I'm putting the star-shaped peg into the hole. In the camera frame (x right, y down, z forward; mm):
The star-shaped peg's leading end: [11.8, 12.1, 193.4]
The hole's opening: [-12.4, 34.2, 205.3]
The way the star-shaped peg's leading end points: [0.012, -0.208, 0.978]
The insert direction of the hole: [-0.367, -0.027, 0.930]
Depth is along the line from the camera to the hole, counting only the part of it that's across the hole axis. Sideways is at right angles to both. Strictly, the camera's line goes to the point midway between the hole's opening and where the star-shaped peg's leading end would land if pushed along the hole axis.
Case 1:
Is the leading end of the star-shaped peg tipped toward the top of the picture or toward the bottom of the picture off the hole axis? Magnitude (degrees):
17.7° up

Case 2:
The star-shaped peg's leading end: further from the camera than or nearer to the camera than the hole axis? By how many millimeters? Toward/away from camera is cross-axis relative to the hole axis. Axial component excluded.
8.8 mm further

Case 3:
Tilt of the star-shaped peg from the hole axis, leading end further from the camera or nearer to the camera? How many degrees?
17.1° further

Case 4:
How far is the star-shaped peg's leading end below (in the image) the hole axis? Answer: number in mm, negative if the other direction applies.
-27.7
